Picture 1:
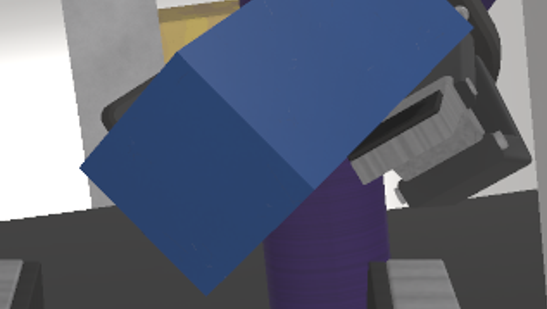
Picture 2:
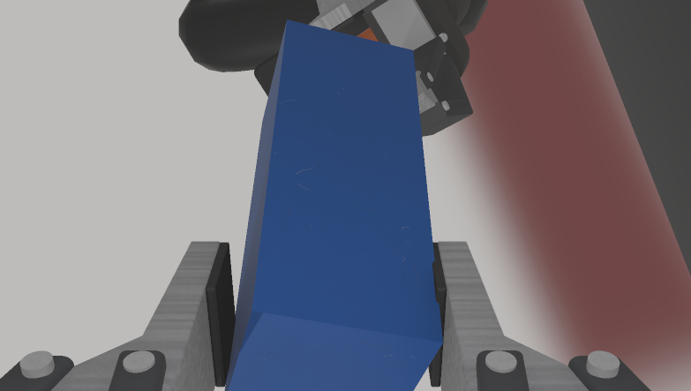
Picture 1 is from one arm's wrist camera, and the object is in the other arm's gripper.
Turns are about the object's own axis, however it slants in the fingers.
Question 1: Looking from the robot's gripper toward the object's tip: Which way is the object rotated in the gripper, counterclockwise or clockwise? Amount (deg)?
Clockwise, 16 deg
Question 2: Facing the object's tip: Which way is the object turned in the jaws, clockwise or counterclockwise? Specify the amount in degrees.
Counterclockwise, 16 deg
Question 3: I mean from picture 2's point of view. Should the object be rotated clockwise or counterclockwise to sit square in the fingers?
Counterclockwise
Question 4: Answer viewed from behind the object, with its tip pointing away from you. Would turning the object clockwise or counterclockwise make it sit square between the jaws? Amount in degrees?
Counterclockwise, 16 deg
